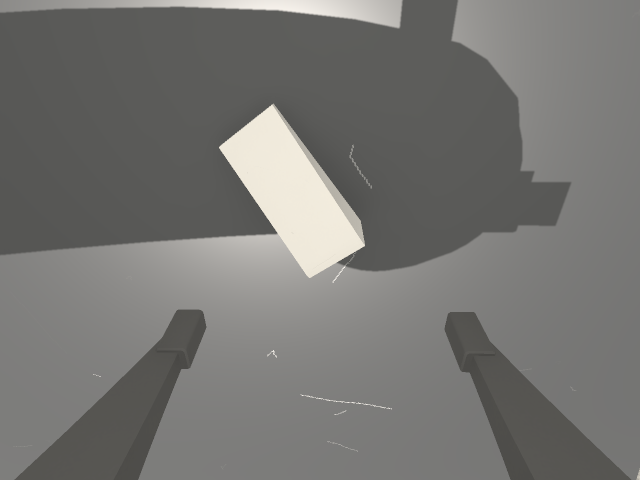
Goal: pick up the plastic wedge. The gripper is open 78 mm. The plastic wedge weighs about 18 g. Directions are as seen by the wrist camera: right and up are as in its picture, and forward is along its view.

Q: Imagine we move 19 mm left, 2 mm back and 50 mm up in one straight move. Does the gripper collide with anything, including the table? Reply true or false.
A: false

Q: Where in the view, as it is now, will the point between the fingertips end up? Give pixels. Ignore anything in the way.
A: [266, 164]

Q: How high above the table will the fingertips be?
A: 31 mm
